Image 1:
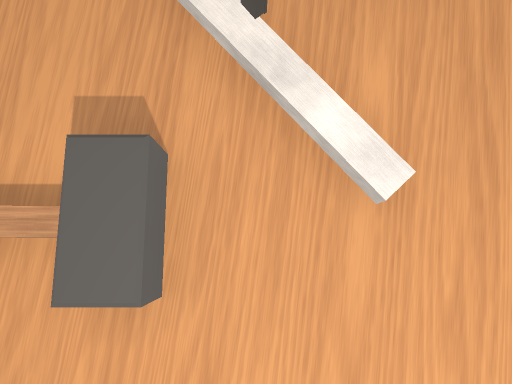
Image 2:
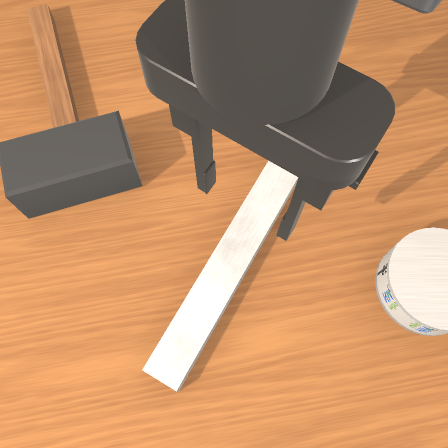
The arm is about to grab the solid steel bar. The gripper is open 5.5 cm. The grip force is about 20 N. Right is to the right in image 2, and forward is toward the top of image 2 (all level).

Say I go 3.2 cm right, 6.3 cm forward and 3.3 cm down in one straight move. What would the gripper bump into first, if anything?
Nothing
